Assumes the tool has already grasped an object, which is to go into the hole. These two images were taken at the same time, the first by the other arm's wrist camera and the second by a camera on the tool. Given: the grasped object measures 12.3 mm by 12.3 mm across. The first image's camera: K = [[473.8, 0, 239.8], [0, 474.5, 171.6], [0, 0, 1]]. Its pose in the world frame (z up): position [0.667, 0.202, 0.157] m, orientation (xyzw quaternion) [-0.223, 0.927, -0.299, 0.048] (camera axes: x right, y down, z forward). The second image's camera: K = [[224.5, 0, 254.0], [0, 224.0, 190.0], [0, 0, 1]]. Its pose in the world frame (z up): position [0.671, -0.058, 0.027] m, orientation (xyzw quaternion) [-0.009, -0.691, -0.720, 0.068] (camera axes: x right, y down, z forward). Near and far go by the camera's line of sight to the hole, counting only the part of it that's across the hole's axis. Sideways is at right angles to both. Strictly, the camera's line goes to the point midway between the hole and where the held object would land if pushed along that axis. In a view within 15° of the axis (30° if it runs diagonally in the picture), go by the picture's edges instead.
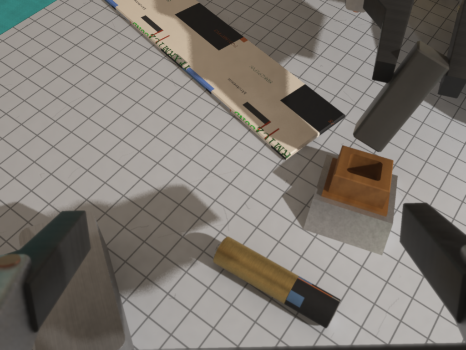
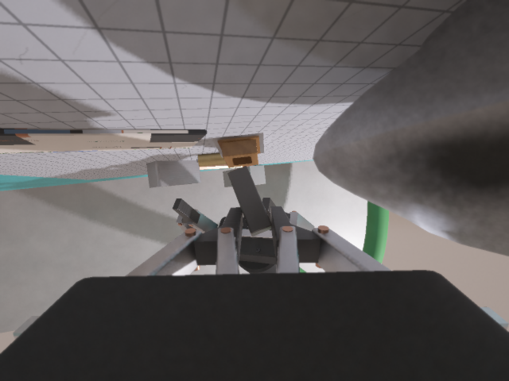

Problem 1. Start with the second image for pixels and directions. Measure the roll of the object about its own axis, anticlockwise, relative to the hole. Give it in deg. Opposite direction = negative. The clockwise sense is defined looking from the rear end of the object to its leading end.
-3

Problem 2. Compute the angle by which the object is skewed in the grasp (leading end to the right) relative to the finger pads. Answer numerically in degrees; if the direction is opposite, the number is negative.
-20

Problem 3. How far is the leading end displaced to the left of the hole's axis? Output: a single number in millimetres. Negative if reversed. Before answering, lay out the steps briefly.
Leading end at (238, 172), hole at (241, 161)
Gap along the axis ≈ 9.2 mm
Pushed straight in, it lands at (236, 158)
Its miss has a component of 4.7 px to the left
Scale that way ≈ 1.61 px/mm
Offset = 4.7 / 1.61 = 2.9 mm
=> 2.9

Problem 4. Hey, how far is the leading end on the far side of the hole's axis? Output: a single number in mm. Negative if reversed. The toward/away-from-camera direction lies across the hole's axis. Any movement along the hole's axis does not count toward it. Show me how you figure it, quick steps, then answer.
The second image: leading end at (238, 172), hole at (241, 161)
The first image: leading end at (367, 138), hole at (365, 166)
Let g be the gap along the axis, d the offset away from the second image's camera, and s the offset to the right in the second image
s ≈ -2.9 mm
In the second image it looks 6.8 mm out along the axis: 0.93 g + 0.36 d = 6.8
In the first image it looks 10.4 mm out along the axis: 0.82 g - 0.57 d = 10.4
Solving: g = 9.2 mm, d = -5.0 mm
=> -5.0

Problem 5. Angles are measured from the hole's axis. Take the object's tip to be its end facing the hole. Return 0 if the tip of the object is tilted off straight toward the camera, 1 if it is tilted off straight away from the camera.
1

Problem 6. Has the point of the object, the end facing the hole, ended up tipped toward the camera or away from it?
Away from it

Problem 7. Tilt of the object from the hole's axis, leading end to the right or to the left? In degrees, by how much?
Left, 16 degrees

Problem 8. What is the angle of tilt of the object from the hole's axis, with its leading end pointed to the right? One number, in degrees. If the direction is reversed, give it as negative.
-16
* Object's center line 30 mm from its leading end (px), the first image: (418, 72)
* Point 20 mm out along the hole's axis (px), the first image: (382, 123)
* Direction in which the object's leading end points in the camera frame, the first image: [-0.42, 0.70, 0.58]
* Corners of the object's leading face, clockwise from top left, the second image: (227, 172), (245, 165), (247, 173), (230, 179)
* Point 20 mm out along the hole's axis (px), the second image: (244, 191)
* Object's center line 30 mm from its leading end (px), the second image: (256, 218)
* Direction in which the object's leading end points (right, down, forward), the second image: [-0.37, -0.87, 0.32]
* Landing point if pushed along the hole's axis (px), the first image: (360, 157)
